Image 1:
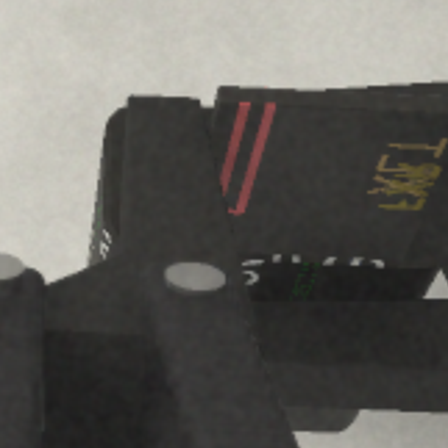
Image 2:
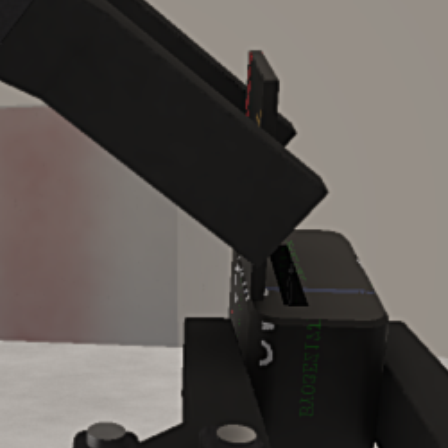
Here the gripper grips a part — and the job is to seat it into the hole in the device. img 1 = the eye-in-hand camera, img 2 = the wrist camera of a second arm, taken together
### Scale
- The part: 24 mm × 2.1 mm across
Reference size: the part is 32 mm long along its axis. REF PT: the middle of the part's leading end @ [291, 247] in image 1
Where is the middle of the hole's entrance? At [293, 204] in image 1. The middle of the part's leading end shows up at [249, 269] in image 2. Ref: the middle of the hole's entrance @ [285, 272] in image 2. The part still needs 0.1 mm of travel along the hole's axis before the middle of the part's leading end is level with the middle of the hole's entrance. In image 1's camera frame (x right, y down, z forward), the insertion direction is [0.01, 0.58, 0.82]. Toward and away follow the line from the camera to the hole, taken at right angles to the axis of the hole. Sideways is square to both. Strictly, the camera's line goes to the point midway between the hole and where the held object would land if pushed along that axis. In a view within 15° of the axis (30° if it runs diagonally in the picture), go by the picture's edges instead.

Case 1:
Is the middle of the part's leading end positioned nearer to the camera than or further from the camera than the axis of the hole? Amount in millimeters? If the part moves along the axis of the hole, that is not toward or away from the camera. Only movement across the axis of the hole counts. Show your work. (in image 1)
Image 1: leading end at [291, 247], hole at [293, 204]
Image 2: leading end at [249, 269], hole at [285, 272]
Let g be the gap along the axis, d the offset away from image 1's camera, and s the offset to the right in image 1
s ≈ 1.4 mm
In image 1 it looks -4.6 mm out along the axis: 0.49 g + 0.87 d - 0.01 s = -4.6
In image 2 it looks 0.0 mm out along the axis: 0.93 g - 0.08 d - 0.36 s = 0.0
Solving: g = 0.1 mm, d = -5.3 mm
=> nearer, 5.3 mm
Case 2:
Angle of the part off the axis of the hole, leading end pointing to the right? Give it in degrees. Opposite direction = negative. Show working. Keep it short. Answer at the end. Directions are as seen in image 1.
Leading end at [291, 247]
30 mm back along its center line: [342, 110]
If it were straight, that would be at [342, 110]
The difference has a component of 0.0 px to the right
At about 10.8 px/mm, that's 0.0 / 10.8 = 0.0 mm
Its rear end leans asin(0.0 / 30) = 0° that way
=> 0
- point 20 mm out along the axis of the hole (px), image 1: [325, 115]
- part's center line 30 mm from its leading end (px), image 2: [262, 77]
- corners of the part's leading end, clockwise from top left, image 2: [237, 242], [249, 243], [264, 300], [249, 300]
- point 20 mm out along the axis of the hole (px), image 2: [295, 147]
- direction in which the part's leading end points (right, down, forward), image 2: [0.00, 0.94, 0.34]
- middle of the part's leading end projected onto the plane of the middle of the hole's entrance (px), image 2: [249, 270]
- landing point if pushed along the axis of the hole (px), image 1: [291, 248]
